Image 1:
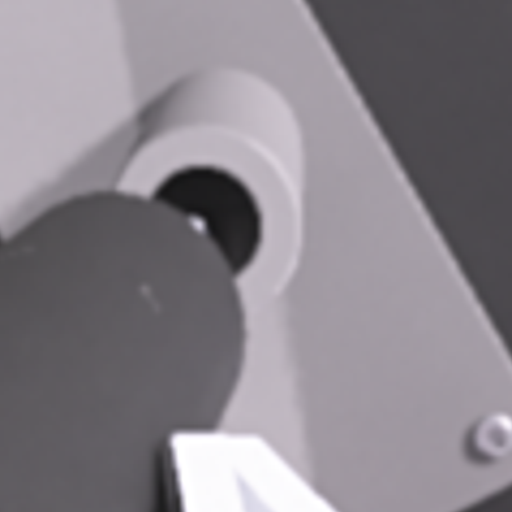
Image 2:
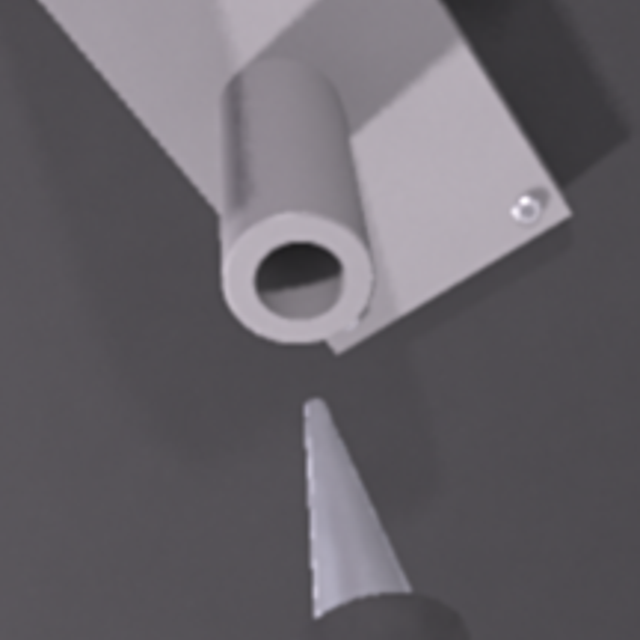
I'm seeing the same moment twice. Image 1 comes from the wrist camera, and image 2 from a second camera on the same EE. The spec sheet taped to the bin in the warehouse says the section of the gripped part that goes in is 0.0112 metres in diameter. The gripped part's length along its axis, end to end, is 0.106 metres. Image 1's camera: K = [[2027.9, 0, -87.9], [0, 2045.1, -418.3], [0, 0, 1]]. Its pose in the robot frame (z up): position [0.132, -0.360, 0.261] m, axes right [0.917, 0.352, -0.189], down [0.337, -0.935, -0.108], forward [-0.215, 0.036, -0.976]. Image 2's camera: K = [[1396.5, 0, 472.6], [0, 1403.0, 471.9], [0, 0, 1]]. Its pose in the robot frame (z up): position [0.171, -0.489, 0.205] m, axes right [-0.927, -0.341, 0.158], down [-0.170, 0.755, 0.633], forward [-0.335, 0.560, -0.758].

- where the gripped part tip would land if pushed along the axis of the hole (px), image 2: [302, 305]
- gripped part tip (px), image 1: [191, 231]
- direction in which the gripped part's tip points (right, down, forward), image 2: [-0.23, -0.65, 0.73]
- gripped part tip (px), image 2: [315, 406]
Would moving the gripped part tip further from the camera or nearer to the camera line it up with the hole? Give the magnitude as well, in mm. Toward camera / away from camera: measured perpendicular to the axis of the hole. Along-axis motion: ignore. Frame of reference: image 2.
nearer, 4 mm
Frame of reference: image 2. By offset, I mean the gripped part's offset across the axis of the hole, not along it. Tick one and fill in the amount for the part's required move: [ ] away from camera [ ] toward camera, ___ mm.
Toward camera, 4 mm
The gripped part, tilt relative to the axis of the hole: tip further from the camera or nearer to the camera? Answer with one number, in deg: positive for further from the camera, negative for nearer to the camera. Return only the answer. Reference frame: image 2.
-2
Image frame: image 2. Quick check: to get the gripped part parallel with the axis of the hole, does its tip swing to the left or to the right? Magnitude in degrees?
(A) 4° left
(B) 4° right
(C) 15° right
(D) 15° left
B
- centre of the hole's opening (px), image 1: [203, 224]
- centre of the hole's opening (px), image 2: [300, 281]
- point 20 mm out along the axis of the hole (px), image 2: [311, 374]
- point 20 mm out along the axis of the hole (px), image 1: [192, 269]
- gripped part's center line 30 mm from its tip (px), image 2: [360, 592]
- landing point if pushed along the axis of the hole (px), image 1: [202, 187]
